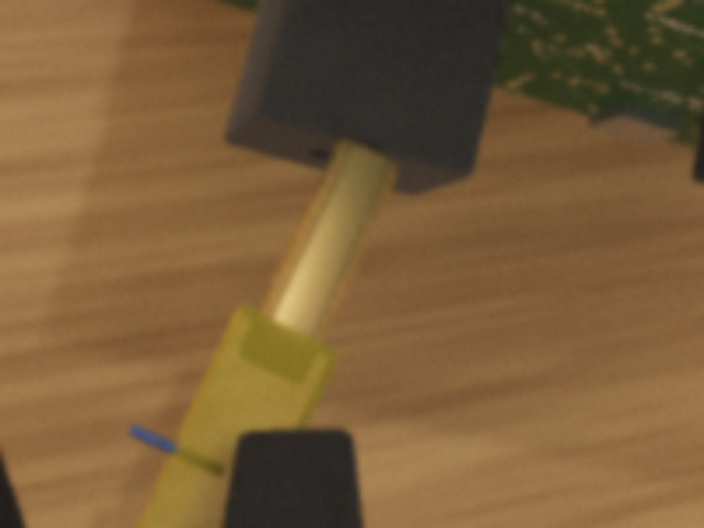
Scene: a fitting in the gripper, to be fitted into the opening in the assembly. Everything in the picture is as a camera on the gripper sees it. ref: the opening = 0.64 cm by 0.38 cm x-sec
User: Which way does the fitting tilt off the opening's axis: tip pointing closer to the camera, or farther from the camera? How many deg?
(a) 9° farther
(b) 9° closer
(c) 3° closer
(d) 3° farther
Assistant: a
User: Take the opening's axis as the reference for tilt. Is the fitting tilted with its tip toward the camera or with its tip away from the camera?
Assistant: It's tilted 9° with its tip away from the camera.
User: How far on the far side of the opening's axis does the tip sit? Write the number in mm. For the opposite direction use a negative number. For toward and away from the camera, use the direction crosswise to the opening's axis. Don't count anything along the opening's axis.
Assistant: -8.2
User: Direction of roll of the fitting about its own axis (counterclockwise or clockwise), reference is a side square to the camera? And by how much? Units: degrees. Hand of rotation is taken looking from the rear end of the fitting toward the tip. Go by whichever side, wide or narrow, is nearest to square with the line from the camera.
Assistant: 10° clockwise
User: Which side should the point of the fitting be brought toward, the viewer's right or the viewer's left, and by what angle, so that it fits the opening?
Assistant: The viewer's left, 10°
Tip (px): (368, 155)
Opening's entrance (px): (343, 160)
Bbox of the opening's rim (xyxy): [308, 149, 377, 170]
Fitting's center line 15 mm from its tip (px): (292, 320)
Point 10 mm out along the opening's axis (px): (315, 271)
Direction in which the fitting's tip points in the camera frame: [0.35, -0.82, 0.46]
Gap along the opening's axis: 0.7 mm
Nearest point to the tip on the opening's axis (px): (341, 167)
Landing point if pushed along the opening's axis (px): (370, 147)
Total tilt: 14°
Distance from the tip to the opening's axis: 8.4 mm
